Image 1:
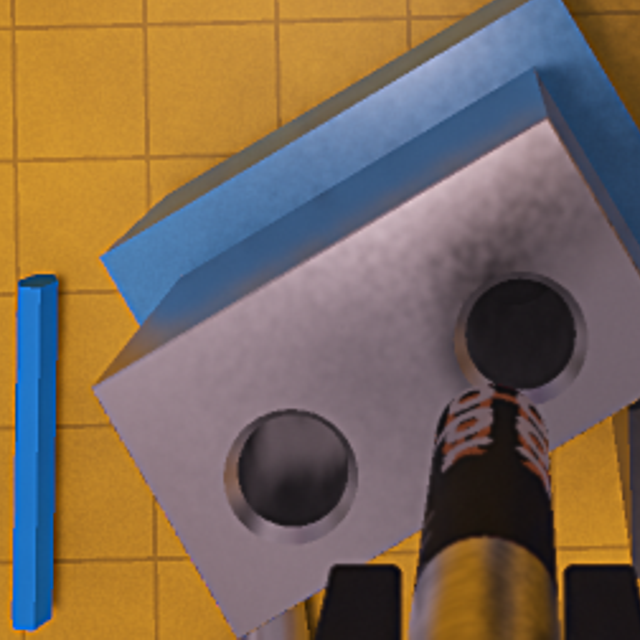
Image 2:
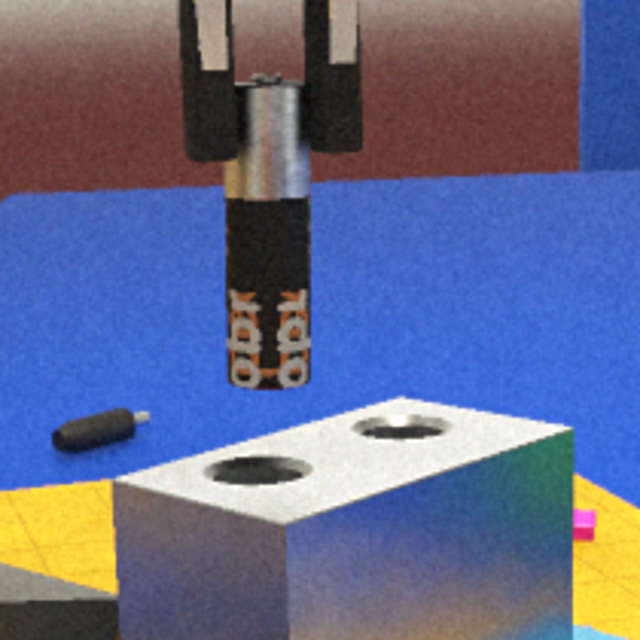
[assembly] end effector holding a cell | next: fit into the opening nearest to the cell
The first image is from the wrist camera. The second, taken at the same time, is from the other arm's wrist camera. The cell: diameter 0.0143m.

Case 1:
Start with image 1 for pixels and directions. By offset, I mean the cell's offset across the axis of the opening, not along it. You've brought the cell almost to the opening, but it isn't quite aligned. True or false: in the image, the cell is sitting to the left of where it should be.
True
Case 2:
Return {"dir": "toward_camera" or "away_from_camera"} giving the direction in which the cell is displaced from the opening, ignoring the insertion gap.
{"dir": "away_from_camera"}
